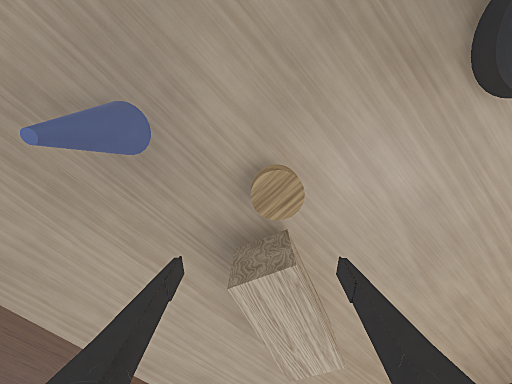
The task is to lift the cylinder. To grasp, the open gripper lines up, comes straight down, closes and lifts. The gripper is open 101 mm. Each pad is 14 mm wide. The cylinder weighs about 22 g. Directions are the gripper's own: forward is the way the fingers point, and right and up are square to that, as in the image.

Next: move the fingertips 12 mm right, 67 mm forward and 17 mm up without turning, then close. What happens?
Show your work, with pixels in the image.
Open fingertips: (219, 201) and (326, 201)
Their height above the table: 9 mm
Way in: clear.
The fingers overlap it by 12 mm from their tips.
Width at the pads: 46 mm
Once gripped, the pads press on it about 10° from head-on.
Weight: about 22 g
Center of mass: (276, 192), 10 mm horizontally from the middle of where it's gripped
The pads can hold that.
Answer: It's held firmly, and lifts cleanly.
